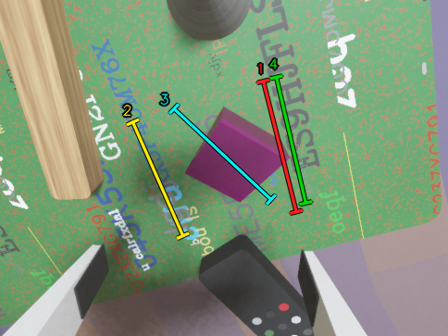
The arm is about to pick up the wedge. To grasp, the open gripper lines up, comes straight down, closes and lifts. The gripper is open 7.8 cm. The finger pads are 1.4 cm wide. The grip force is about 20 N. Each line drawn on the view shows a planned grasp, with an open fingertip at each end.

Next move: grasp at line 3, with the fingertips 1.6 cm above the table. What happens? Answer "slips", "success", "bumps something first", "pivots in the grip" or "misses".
success
